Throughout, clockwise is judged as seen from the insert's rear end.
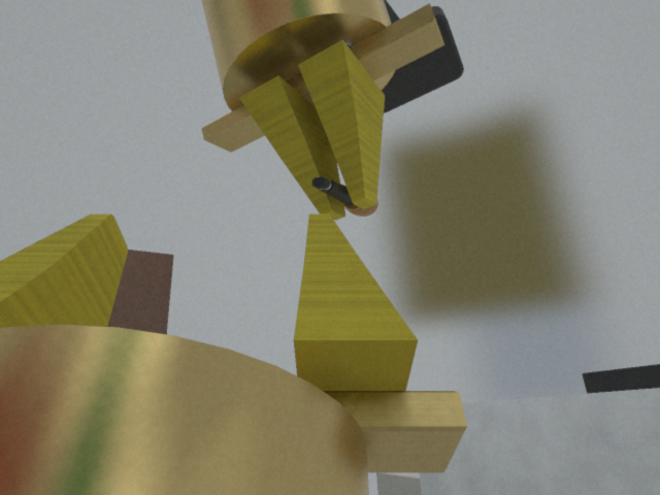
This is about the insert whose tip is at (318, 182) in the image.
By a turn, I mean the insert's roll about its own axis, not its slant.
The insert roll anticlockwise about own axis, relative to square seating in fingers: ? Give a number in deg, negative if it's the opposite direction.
18
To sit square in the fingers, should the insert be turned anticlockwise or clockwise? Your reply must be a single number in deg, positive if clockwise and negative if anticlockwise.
18
